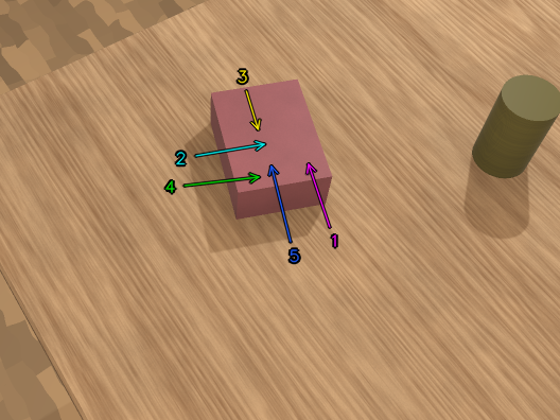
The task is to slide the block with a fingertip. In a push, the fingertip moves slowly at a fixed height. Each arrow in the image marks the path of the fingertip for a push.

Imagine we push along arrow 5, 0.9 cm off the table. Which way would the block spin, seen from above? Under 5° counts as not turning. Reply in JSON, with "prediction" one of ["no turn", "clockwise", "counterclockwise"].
{"prediction": "no turn"}
